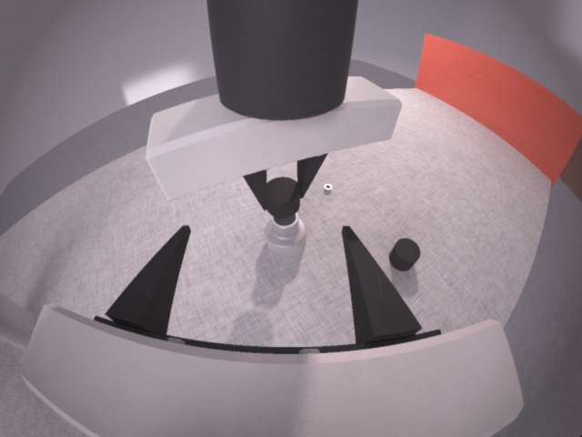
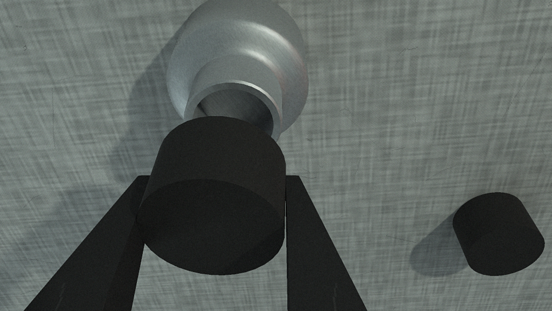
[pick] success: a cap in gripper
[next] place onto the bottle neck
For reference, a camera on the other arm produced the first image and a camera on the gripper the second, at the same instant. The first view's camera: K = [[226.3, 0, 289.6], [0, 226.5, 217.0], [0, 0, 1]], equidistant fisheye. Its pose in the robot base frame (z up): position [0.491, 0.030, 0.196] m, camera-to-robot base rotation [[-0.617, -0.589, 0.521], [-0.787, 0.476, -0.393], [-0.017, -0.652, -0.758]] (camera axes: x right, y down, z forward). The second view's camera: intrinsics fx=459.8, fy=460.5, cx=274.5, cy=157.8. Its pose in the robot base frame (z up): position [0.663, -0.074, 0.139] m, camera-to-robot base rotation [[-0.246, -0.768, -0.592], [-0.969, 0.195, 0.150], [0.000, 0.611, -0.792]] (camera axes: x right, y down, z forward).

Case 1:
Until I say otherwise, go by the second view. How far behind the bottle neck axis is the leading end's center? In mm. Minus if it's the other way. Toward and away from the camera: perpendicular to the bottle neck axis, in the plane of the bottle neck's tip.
0.6
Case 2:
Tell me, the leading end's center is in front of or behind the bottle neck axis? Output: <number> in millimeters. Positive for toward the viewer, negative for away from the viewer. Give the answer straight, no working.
-0.6
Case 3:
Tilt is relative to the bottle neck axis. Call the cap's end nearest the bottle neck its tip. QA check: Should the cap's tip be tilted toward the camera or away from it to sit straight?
The tip should be tilted 4° away from the camera.
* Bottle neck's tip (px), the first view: (284, 217)
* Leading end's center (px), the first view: (282, 204)
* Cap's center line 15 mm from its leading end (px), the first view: (282, 192)
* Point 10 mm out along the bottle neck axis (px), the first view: (284, 209)
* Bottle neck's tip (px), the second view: (233, 124)
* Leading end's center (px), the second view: (222, 166)
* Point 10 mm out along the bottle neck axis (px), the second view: (230, 147)
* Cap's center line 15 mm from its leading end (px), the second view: (213, 216)
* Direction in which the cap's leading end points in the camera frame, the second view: [0.03, -0.66, 0.75]
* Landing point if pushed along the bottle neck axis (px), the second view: (228, 126)
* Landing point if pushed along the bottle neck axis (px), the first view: (283, 217)
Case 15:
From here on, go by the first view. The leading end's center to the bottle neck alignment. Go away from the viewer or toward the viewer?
Away
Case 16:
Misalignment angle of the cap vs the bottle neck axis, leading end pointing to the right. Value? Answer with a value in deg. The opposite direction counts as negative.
0
